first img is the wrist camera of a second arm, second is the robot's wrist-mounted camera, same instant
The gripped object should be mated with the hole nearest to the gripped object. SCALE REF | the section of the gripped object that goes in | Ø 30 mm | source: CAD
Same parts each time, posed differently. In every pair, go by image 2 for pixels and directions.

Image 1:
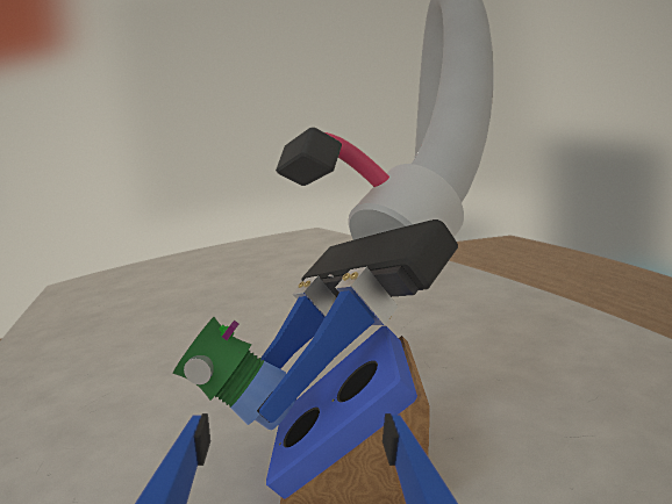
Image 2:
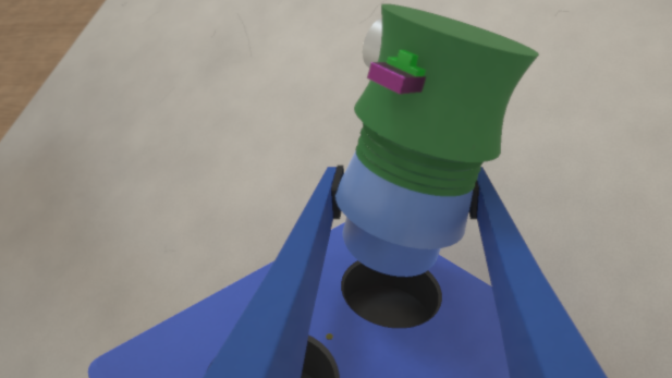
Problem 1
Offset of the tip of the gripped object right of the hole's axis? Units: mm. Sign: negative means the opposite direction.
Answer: -3.5

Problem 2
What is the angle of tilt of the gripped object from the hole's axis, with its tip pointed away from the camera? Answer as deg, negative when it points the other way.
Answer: -5.1
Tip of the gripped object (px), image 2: [389, 245]

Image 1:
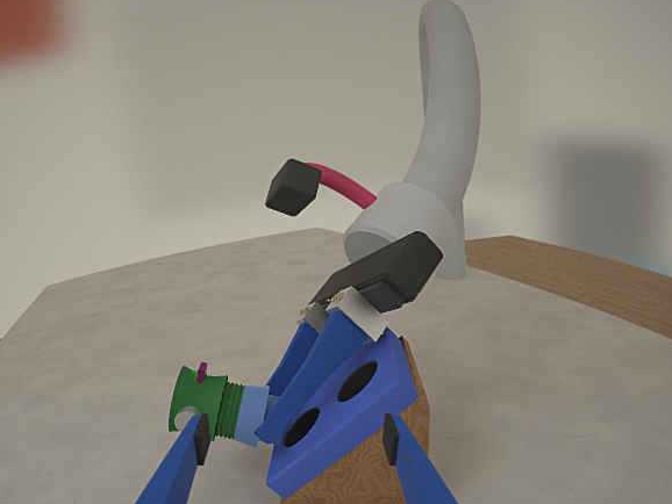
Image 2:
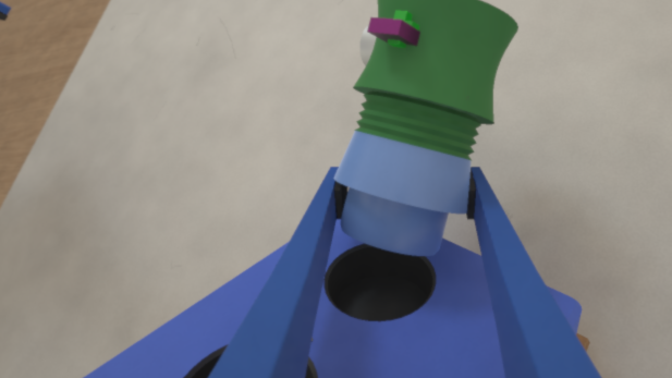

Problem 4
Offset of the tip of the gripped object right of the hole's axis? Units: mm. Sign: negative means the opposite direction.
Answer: 2.7

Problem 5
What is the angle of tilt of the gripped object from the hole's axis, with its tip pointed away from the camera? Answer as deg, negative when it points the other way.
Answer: -26.9
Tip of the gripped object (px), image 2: [388, 239]

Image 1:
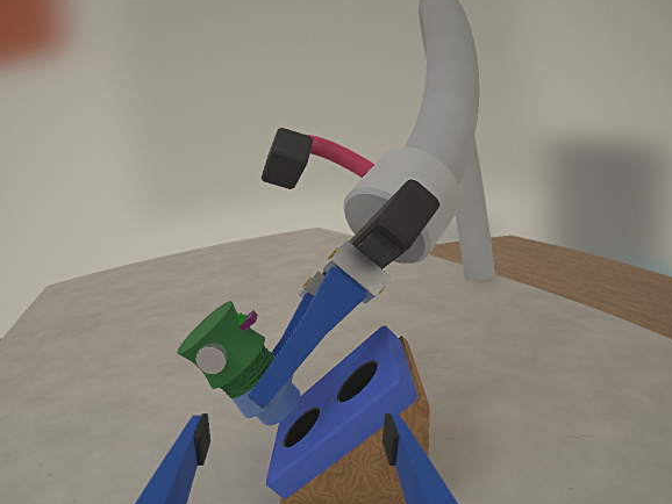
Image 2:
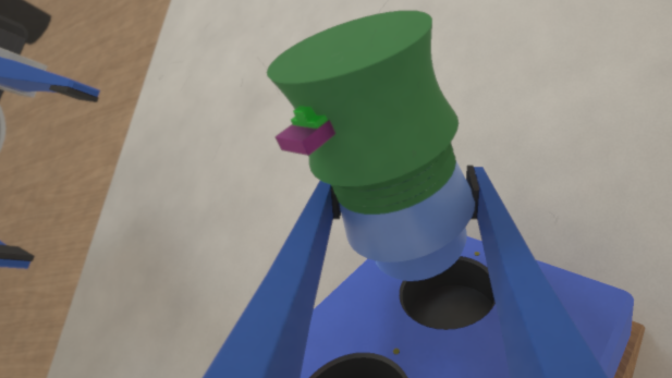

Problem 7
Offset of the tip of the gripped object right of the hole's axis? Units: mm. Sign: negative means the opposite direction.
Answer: -6.7

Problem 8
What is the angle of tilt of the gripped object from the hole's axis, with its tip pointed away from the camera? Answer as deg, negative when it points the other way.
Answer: 2.0
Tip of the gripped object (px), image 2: [420, 245]
